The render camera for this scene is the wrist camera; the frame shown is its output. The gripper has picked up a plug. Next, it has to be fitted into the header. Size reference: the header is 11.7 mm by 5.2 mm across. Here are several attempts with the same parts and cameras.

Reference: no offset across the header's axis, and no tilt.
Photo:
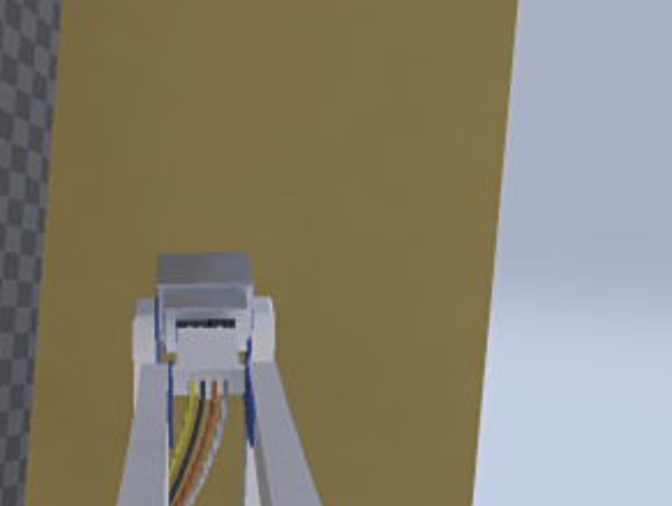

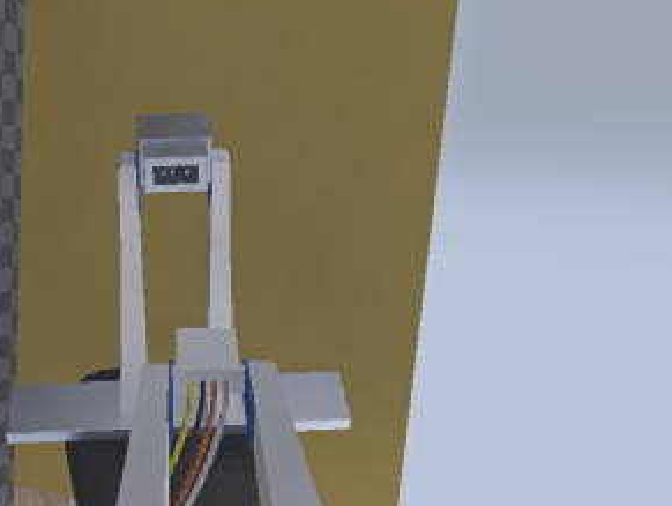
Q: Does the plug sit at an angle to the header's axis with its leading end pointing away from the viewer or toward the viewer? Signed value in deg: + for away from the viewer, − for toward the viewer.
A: 9.4

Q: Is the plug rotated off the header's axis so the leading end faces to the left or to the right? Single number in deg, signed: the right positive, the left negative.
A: 1.7

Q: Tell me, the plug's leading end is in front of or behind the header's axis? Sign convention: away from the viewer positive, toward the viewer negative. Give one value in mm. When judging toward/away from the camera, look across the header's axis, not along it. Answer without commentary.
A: 2.4

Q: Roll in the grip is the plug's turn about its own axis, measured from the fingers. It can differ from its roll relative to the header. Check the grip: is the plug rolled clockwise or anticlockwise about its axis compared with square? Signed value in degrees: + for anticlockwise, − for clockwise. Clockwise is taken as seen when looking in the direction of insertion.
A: 0.0

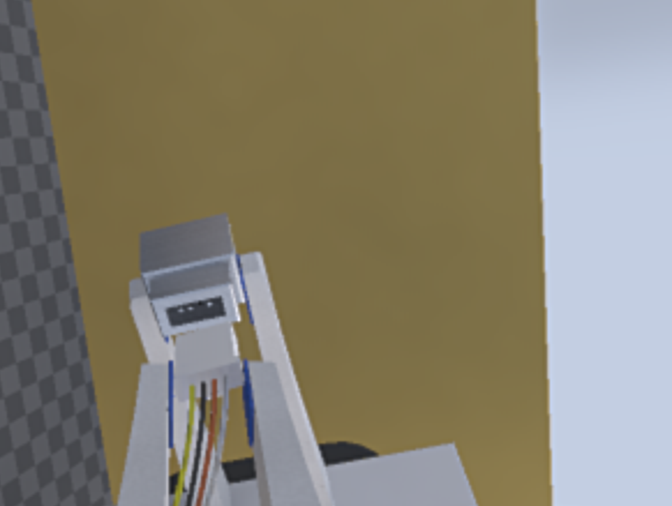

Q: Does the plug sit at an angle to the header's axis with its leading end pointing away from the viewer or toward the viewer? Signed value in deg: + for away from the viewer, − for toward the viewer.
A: 10.8

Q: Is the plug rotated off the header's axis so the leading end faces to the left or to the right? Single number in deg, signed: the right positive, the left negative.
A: 1.3

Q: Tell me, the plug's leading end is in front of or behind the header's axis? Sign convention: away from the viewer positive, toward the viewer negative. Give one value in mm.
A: -0.2

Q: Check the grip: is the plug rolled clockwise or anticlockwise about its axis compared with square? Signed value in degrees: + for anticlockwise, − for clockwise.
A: 17.2

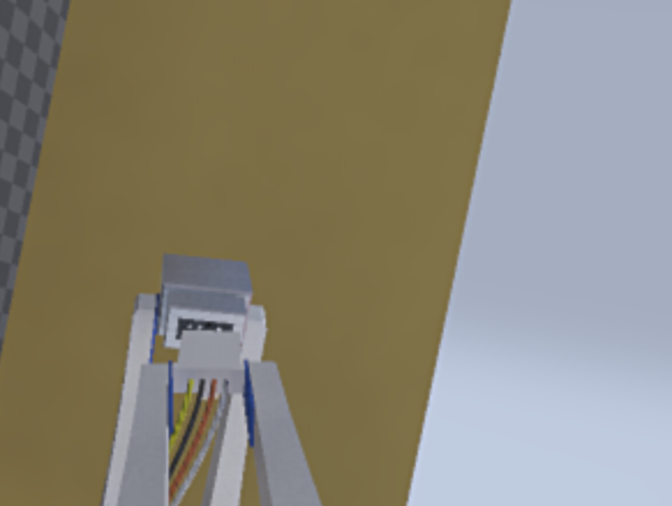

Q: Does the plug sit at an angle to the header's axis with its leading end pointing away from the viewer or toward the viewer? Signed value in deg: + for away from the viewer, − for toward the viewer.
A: 3.5

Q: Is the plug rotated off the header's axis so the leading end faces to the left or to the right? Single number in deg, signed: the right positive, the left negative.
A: 3.9

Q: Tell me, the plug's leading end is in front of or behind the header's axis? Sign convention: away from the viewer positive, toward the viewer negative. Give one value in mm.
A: -4.4

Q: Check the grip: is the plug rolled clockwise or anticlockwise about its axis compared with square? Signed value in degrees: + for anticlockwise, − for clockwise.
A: -0.1

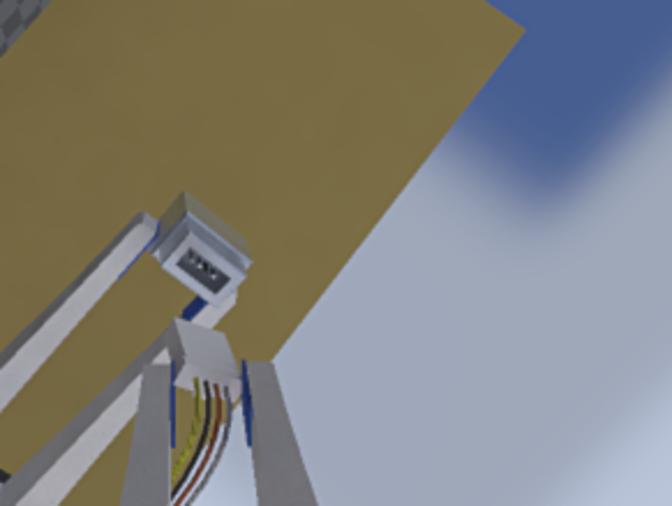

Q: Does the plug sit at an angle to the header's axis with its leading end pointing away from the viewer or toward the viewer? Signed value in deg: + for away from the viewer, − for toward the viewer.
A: -8.1

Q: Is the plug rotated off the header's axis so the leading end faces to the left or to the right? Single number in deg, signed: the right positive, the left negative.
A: -7.0

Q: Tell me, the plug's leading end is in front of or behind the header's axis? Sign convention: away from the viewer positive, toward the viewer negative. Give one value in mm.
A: 2.9

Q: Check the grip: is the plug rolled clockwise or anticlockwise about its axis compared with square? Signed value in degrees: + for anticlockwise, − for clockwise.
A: -27.9

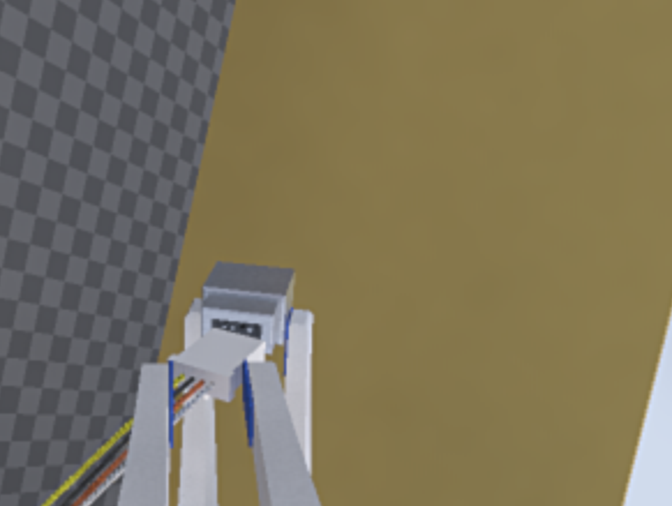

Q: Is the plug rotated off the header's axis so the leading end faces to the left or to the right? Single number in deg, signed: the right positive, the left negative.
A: 15.8

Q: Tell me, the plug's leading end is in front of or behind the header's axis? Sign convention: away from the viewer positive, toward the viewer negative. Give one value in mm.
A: -11.9

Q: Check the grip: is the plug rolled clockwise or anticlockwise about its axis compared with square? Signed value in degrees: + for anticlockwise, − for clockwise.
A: -0.7
